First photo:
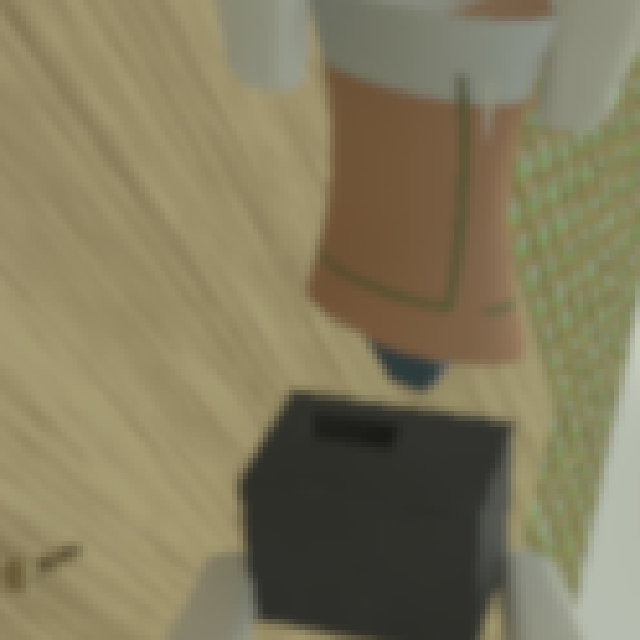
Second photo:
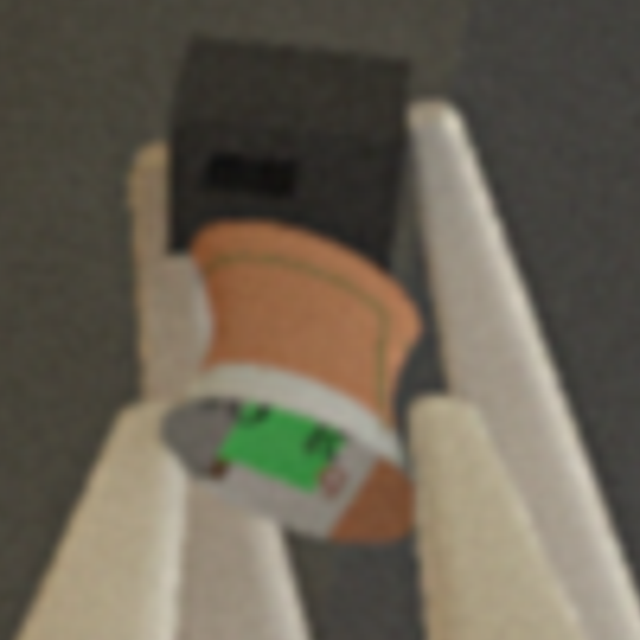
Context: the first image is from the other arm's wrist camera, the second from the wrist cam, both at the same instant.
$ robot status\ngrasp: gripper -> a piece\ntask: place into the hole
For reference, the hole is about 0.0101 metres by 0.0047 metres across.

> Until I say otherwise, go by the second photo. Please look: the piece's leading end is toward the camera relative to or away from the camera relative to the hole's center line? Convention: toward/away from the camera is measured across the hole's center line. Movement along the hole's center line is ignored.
away

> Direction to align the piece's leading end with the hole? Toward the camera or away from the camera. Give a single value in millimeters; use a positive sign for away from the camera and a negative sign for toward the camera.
-3

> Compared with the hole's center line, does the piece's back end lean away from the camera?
no

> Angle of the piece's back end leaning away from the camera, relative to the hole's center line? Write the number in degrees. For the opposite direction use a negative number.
-2

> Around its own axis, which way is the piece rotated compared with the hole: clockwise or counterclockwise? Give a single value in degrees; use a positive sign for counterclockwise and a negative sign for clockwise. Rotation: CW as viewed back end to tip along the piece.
-22

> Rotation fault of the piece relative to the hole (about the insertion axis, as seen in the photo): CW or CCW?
CW

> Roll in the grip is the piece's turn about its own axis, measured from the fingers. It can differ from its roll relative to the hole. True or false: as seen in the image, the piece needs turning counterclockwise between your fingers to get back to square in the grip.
True

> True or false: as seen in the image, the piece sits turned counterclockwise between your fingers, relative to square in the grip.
False
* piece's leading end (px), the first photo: (409, 383)
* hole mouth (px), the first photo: (350, 430)
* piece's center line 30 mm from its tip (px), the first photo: (421, 66)
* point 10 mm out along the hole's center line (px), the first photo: (346, 346)
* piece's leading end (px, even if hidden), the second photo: (309, 254)
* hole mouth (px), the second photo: (248, 175)
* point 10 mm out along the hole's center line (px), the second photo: (238, 224)
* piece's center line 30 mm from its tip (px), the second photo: (297, 427)
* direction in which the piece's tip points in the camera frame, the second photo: [0.03, -0.60, 0.80]
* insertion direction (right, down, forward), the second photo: [0.06, -0.63, 0.78]
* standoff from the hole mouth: 9 mm
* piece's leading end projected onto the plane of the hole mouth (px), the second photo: (314, 209)
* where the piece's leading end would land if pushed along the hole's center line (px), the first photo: (410, 458)
